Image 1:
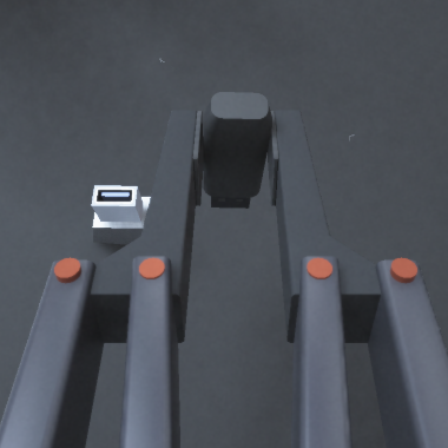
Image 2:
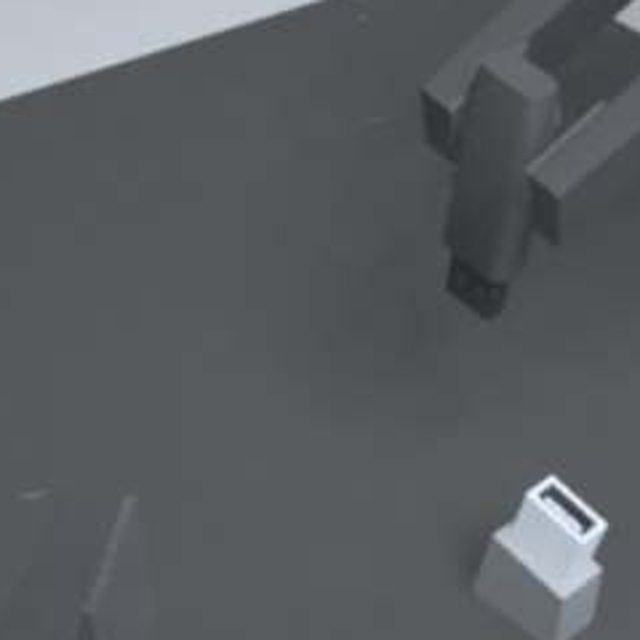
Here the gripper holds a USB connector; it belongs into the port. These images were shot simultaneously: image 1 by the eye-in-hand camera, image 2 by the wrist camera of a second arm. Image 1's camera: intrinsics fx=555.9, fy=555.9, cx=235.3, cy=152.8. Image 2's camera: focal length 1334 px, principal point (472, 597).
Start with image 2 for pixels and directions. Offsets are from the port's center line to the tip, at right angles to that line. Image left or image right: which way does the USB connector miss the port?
Image left

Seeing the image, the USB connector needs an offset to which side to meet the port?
The right

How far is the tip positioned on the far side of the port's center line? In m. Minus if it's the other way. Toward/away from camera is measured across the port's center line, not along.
0.0276

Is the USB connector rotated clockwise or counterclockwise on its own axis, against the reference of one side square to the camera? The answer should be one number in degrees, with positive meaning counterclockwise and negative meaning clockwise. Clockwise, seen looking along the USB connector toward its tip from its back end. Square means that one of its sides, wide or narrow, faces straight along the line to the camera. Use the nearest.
-35

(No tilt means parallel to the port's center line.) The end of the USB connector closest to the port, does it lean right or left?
It leans right.
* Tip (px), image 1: (229, 201)
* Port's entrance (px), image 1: (114, 195)
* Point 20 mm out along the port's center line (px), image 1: (102, 169)
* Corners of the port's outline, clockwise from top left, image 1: (97, 189), (133, 189), (131, 202), (95, 201)
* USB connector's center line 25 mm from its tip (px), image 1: (233, 161)
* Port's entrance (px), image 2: (567, 509)
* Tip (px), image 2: (473, 301)
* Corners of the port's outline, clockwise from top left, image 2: (536, 495), (552, 483), (597, 523), (581, 535)
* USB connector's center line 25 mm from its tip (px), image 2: (494, 200)
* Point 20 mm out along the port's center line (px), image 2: (596, 444)
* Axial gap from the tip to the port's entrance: 0.0175 m
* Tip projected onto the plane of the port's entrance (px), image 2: (455, 362)
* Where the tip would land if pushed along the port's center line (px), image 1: (230, 222)

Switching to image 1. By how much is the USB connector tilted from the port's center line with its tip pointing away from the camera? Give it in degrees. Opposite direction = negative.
-1

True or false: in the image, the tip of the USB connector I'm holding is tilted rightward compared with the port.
False

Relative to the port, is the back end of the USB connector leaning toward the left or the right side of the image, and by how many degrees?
Toward the right side, 4 degrees
